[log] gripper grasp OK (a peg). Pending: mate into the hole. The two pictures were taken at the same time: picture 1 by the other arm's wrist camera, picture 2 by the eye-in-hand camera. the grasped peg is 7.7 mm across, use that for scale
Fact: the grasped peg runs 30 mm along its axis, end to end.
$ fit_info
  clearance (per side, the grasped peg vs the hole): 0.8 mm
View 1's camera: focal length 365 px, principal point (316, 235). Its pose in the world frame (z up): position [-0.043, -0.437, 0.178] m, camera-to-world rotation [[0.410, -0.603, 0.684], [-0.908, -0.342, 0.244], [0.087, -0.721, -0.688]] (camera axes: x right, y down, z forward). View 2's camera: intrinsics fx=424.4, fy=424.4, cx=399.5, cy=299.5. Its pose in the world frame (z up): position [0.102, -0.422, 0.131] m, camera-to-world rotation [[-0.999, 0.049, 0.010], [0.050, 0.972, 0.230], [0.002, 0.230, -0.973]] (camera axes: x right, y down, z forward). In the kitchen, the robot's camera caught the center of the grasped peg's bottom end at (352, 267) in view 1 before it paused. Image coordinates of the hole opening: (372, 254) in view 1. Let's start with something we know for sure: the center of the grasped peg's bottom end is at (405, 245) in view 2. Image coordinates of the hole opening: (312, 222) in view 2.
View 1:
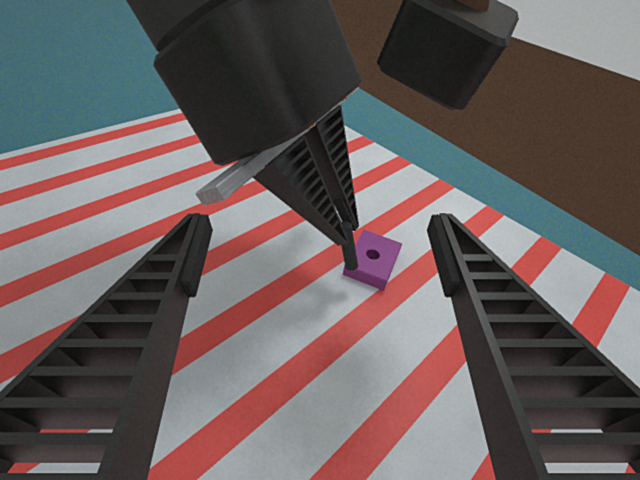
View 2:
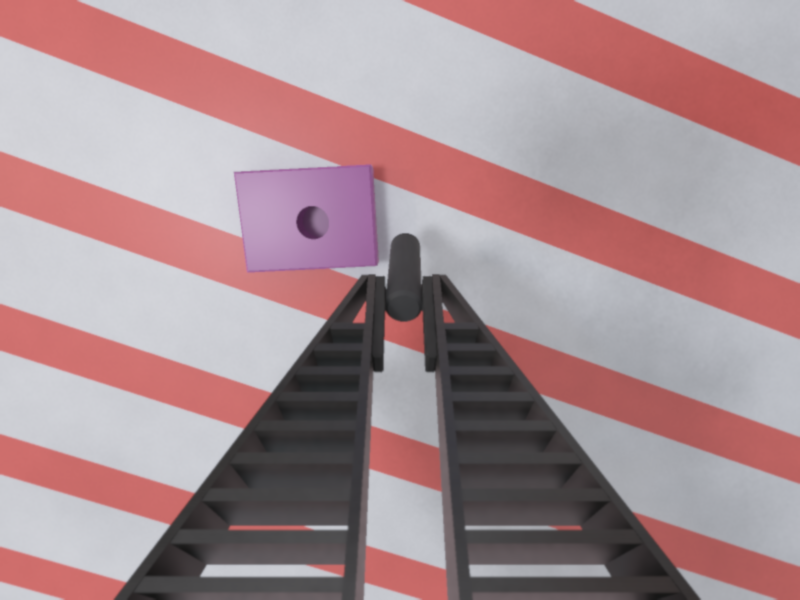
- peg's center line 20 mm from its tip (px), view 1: (347, 239)
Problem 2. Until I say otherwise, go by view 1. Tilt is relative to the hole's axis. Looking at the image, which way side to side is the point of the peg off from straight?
Right
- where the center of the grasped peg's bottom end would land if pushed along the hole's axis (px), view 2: (405, 241)
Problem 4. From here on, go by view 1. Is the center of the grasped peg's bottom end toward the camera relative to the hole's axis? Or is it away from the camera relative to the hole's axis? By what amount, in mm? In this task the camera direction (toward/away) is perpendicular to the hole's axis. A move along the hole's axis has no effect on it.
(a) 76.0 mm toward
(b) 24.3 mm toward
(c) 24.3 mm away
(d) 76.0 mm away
b
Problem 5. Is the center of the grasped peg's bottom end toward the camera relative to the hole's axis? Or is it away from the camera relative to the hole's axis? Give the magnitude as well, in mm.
24.3 mm toward
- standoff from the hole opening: 9.3 mm
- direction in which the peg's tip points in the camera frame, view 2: [0.02, -0.53, 0.85]
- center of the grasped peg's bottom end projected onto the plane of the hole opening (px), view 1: (349, 277)
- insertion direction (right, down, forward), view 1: [-0.09, 0.72, 0.69]
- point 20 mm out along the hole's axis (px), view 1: (379, 231)
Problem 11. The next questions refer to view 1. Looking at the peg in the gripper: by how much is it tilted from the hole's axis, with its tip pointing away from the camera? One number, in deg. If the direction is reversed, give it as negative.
-5
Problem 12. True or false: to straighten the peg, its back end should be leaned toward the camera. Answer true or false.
true
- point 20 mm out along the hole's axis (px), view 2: (295, 227)
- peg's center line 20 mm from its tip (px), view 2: (404, 283)
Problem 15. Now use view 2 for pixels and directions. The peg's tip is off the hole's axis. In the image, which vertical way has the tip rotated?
Up
